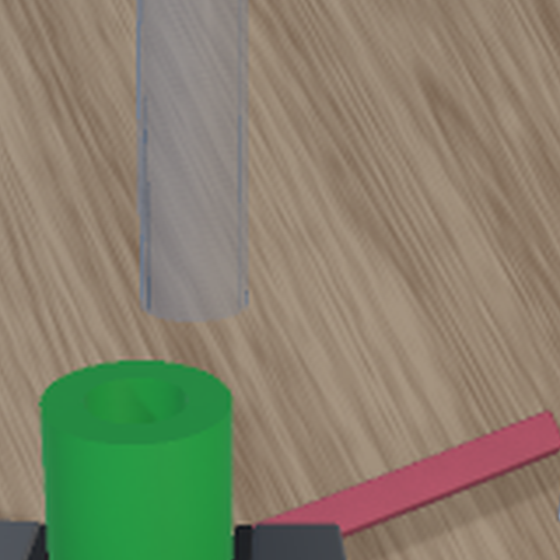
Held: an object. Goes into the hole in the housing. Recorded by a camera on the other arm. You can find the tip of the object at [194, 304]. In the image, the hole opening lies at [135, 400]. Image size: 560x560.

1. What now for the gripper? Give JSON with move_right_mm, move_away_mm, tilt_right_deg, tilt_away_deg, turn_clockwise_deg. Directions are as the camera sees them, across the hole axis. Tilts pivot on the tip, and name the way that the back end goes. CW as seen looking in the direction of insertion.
{"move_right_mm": -4.7, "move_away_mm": 7.3, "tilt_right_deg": 0, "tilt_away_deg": -5, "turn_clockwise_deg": 0}

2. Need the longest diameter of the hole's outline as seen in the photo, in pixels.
105

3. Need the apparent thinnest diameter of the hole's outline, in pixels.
46

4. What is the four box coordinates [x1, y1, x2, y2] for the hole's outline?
[83, 378, 188, 424]

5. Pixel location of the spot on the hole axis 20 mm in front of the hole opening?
[129, 164]

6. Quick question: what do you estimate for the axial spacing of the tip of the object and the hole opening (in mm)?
11.4

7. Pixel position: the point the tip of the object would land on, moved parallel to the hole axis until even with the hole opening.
[196, 440]
